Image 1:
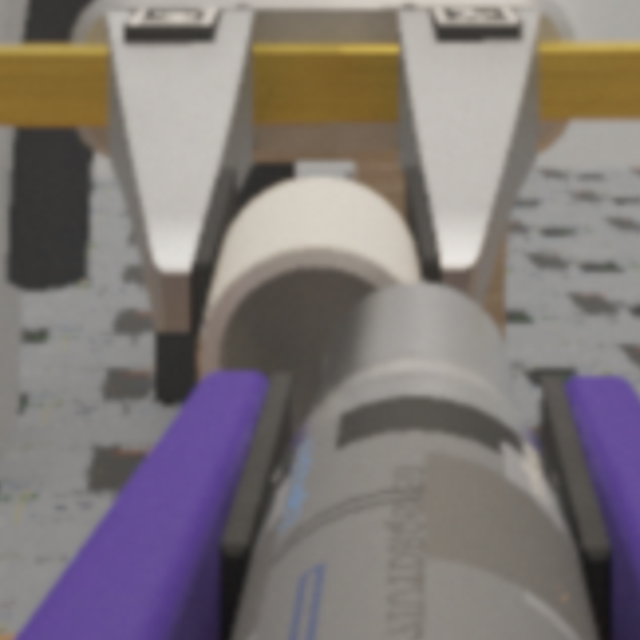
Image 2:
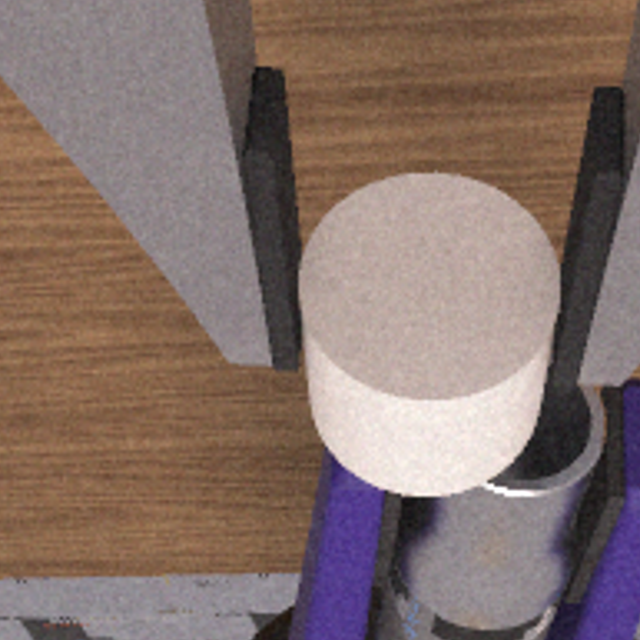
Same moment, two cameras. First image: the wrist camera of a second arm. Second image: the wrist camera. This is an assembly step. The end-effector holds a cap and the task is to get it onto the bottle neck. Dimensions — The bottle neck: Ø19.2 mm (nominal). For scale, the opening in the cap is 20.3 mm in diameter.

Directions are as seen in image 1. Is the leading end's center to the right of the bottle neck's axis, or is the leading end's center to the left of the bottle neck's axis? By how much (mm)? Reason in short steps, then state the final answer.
Leading end at (315, 359), bottle neck at (416, 374)
Gap along the axis ≈ 3.6 mm
Pushed straight on, it lands at (311, 373)
Its miss has a component of 104.4 px to the left
Scale that way ≈ 9.77 px/mm
Offset = 104.4 / 9.77 = 10.7 mm
=> Left, 10.7 mm
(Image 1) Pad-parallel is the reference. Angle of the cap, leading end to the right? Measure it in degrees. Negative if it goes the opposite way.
0
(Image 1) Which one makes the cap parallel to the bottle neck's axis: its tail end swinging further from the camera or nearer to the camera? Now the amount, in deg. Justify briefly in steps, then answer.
Leading end at (315, 359)
20 mm back along its center line: (318, 282)
If it were straight, that would be at (329, 294)
The difference has a component of 11.3 px nearer to the camera
At about 8.15 px/mm, that's 11.3 / 8.15 = 1.4 mm
Its tail end leans asin(1.4 / 20) = 4° that way, so its leading end points further from the camera
=> Further, 4°
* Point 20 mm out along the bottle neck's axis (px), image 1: (417, 306)
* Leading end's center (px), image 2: (425, 390)
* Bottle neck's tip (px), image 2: (520, 415)
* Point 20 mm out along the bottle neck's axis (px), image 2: (550, 313)
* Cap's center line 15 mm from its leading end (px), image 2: (428, 321)
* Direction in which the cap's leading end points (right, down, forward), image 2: [-0.02, 0.45, 0.89]
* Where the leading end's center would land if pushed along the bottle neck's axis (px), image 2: (422, 407)
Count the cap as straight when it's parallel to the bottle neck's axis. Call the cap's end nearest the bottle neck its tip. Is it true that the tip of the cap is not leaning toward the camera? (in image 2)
Yes
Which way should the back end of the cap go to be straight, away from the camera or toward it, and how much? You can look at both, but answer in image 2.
Away from the camera, 5 degrees.
